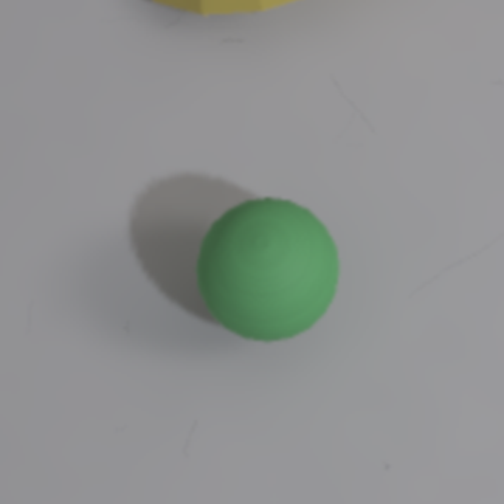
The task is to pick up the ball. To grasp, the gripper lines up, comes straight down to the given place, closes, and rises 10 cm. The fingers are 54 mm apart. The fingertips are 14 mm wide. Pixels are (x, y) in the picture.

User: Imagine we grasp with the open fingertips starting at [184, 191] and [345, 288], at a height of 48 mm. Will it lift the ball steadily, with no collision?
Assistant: No
